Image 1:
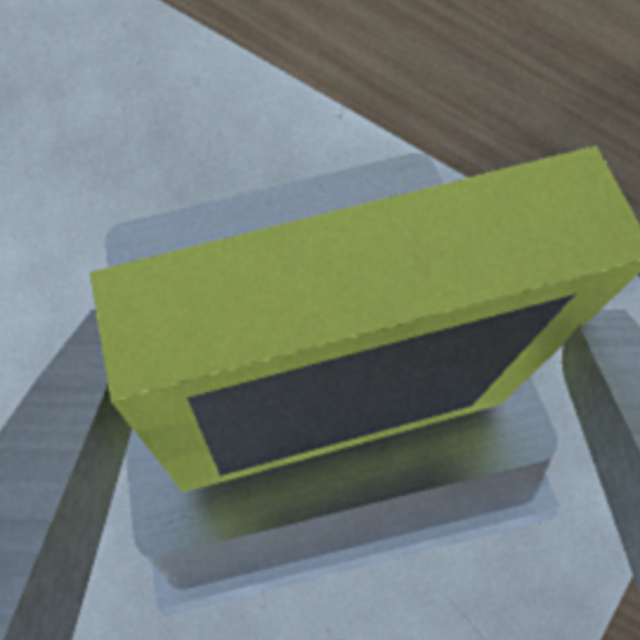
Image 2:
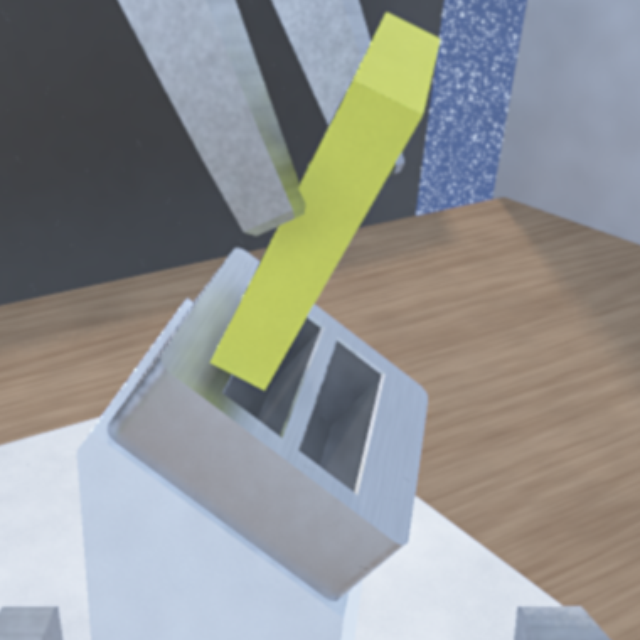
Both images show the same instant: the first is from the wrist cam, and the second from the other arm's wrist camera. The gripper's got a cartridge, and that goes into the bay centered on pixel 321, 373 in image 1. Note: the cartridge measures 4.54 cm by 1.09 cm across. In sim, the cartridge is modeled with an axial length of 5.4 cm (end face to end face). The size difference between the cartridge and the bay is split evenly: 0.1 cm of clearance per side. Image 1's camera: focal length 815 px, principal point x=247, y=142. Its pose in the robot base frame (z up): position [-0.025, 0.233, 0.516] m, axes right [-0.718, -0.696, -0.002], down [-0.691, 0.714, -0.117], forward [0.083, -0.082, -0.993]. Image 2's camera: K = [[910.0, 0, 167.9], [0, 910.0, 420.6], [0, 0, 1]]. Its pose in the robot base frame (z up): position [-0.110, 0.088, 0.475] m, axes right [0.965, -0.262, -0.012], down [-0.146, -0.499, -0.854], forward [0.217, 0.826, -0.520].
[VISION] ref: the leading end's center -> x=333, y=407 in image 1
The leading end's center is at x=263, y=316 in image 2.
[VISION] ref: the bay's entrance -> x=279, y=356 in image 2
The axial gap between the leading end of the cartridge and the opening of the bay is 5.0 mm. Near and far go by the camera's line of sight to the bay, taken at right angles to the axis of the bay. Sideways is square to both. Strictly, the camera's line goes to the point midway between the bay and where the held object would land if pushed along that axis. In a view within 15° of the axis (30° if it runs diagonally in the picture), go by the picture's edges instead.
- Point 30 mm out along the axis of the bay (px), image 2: x=376, y=245
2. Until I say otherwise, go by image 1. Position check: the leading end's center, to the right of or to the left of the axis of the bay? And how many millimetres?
1.0 mm right
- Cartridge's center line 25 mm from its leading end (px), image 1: x=346, y=359
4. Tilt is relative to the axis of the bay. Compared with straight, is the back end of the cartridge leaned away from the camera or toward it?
Toward the camera
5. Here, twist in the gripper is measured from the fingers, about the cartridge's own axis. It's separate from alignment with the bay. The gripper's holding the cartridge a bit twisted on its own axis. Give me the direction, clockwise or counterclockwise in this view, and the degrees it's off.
Counterclockwise, 17°
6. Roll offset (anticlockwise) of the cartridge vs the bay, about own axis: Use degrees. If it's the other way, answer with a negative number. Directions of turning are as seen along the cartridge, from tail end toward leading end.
2
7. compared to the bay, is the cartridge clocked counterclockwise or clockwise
counterclockwise
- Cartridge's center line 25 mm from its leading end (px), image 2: x=320, y=209
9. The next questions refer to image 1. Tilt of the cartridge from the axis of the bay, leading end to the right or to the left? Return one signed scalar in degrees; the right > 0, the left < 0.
-5
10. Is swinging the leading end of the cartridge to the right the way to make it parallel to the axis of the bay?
Yes
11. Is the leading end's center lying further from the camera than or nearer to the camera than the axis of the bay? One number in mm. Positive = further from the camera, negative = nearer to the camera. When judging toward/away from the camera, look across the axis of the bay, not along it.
-7.5
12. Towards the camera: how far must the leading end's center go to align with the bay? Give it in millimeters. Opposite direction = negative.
-7.5
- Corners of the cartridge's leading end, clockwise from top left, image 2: x=262, y=256, x=307, y=278, x=264, y=390, x=209, y=362
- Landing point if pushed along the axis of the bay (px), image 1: x=335, y=421
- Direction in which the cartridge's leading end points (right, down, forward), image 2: [-0.35, 0.70, 0.63]
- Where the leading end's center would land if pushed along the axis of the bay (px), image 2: x=249, y=333
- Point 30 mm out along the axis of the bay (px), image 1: x=305, y=269
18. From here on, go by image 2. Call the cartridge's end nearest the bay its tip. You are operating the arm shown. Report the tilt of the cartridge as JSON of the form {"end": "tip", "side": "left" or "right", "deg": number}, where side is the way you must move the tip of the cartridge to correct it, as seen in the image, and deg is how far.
{"end": "tip", "side": "left", "deg": 10}
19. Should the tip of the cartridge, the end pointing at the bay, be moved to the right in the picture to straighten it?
No
